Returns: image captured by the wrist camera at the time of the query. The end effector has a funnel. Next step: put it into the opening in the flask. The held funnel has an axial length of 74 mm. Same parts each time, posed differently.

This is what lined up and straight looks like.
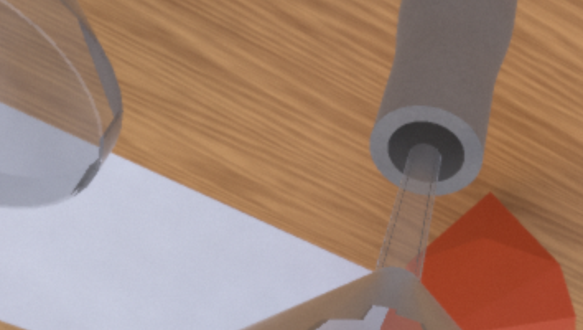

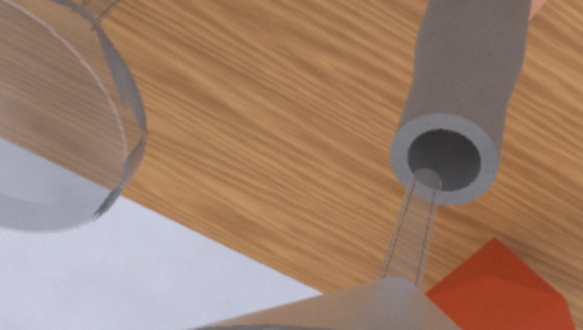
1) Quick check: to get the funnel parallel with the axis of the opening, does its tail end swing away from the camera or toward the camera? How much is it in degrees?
0°
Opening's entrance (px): (444, 161)
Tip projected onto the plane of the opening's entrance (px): (430, 163)
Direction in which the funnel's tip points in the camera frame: [0.10, -0.64, 0.76]
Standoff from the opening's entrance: 5.2 mm

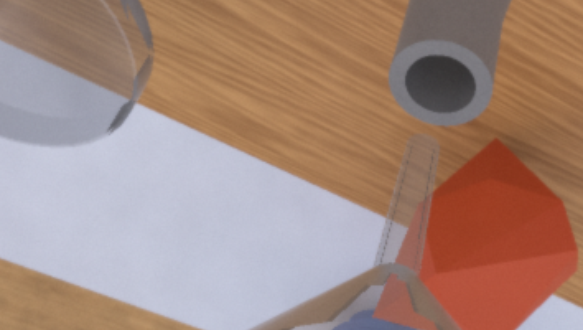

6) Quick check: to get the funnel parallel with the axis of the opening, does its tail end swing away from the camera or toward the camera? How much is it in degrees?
0°
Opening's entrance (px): (440, 84)
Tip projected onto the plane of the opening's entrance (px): (439, 72)
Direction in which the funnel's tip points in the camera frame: [0.10, -0.75, 0.66]
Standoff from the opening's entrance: 19.3 mm

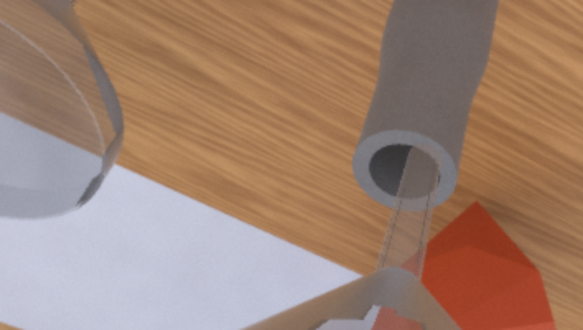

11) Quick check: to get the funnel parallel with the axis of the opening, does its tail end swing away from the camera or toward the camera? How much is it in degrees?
0°
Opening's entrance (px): (404, 172)
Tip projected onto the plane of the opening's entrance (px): (431, 131)
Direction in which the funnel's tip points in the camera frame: [0.10, -0.72, 0.69]
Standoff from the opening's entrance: 6.7 mm

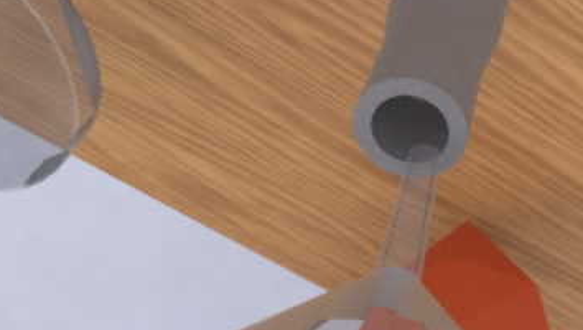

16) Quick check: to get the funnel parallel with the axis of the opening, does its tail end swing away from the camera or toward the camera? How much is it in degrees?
Toward, 5°
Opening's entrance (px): (409, 130)
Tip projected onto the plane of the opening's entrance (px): (426, 152)
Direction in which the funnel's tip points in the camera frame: [0.10, -0.72, 0.69]
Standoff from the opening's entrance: 1.1 mm

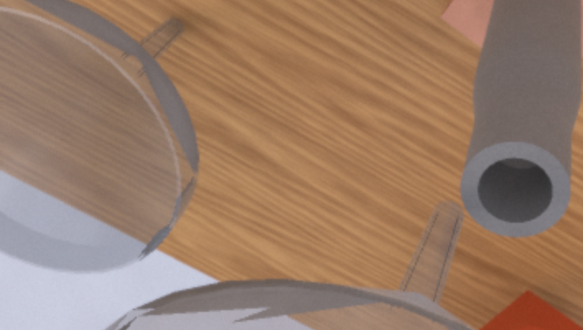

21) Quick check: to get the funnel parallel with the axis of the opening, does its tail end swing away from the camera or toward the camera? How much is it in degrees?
Away, 1°
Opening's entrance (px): (515, 191)
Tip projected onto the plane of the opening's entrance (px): (450, 207)
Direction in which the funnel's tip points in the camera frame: [0.15, -0.54, 0.83]
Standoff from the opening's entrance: 2.2 mm

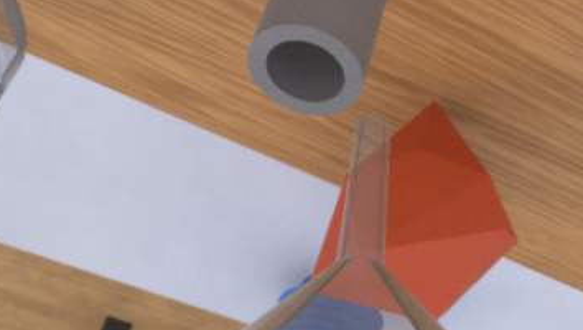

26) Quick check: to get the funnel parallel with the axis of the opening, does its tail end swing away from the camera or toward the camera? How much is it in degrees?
Away, 2°
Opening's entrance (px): (305, 72)
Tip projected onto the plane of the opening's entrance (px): (381, 93)
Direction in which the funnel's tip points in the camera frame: [-0.01, -0.80, 0.60]
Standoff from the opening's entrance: 7.3 mm
